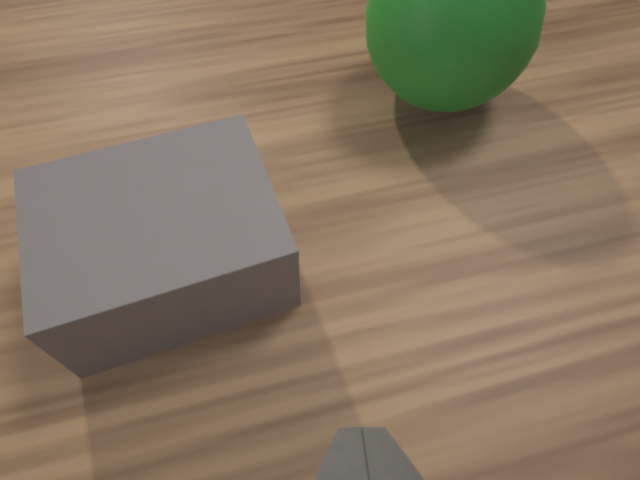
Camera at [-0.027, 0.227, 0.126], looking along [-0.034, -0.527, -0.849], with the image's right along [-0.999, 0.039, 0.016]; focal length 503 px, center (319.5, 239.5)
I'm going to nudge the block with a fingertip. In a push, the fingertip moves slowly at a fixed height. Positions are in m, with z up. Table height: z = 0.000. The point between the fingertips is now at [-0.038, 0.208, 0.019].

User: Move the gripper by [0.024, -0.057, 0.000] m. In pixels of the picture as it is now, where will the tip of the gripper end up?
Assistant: [249, 212]

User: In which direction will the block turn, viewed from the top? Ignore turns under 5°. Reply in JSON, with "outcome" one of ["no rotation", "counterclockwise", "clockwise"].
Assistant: {"outcome": "counterclockwise"}

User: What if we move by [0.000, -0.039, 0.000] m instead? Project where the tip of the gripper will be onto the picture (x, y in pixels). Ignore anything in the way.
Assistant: [347, 268]
